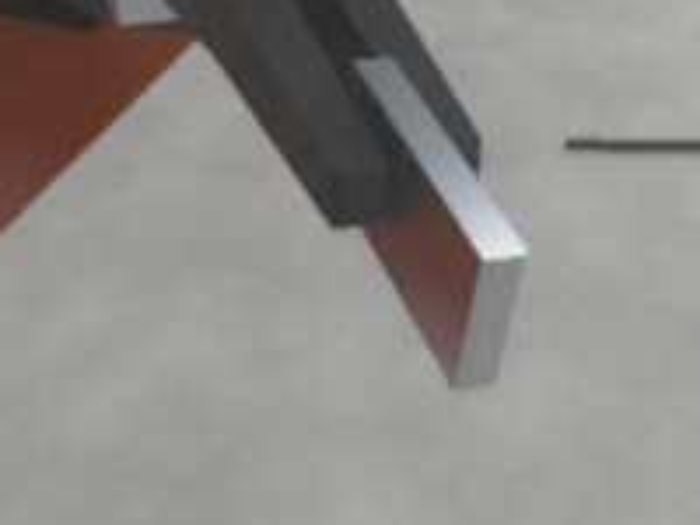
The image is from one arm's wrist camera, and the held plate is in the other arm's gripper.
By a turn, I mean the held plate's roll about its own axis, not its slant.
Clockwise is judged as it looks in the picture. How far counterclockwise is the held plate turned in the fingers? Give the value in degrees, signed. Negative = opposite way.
-6
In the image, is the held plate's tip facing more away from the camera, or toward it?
toward
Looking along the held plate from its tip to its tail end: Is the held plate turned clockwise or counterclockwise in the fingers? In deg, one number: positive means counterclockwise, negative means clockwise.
-6
